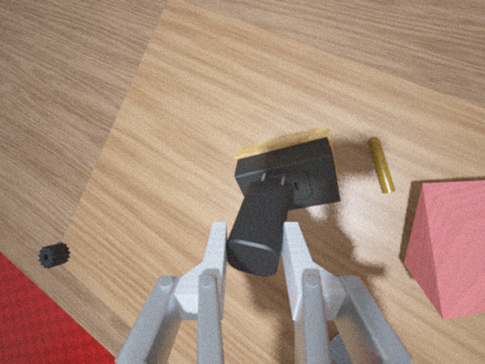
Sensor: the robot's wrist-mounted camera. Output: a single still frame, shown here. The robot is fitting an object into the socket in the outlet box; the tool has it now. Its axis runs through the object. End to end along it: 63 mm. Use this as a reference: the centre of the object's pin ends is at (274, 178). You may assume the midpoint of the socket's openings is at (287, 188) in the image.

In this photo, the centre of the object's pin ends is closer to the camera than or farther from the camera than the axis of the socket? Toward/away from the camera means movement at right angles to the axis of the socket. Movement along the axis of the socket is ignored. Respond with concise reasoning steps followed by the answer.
Tip at (274, 178), socket at (287, 188)
Gap along the axis ≈ 2.5 mm
Pushed straight in, it lands at (274, 175)
Its miss has a component of 12.9 px closer to the camera
Scale that way ≈ 1.14 px/mm
Offset = 12.9 / 1.14 = 11.3 mm
=> Closer
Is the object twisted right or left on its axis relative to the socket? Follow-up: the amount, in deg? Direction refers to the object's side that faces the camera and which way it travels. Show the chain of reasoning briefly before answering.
Across its tip, its midline runs from (263, 176) to (284, 179)
Matched to the socket, that would run from (263, 179) to (284, 176)
So it's rolled about 20° right
=> Right, 20 degrees
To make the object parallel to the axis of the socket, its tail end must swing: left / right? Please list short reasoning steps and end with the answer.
Tip at (274, 178)
50 mm back along its center line: (257, 237)
If it were straight, that would be at (273, 240)
The difference has a component of 16.4 px left
At about 1.99 px/mm, that's 16.4 / 1.99 = 8.2 mm
Its tail end leans asin(8.2 / 50) = 9° that way, so its tip points right
=> Right
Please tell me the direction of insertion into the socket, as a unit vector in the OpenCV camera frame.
[0.10, -0.63, 0.77]
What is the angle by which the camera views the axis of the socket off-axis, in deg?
41 degrees
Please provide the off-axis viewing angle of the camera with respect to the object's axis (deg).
39 degrees
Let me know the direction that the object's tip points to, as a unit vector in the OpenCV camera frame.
[0.27, -0.62, 0.74]
